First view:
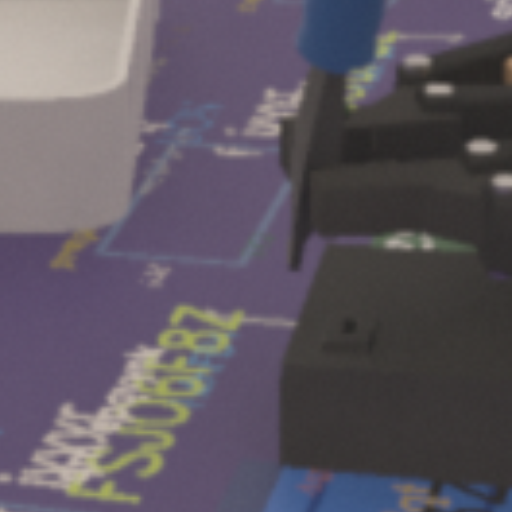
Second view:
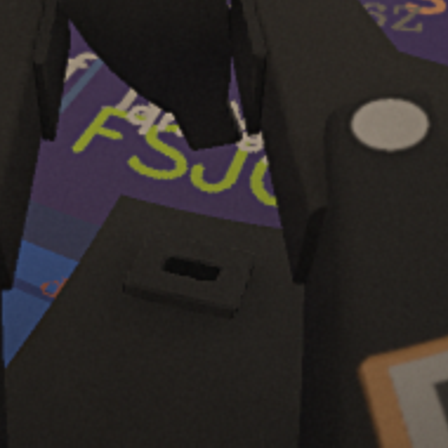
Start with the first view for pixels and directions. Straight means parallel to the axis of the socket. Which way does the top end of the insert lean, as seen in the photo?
Right
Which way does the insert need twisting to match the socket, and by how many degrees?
Clockwise, 16°
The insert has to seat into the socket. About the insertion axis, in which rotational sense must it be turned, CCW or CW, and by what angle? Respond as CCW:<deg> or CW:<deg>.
CW:16
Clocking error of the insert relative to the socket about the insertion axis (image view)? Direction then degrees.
CCW 16 deg
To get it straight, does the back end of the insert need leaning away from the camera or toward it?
Away from the camera
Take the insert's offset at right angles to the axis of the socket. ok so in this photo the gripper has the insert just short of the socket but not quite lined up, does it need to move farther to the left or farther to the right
farther to the right
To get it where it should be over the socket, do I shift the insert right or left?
right
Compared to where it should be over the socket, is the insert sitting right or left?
left
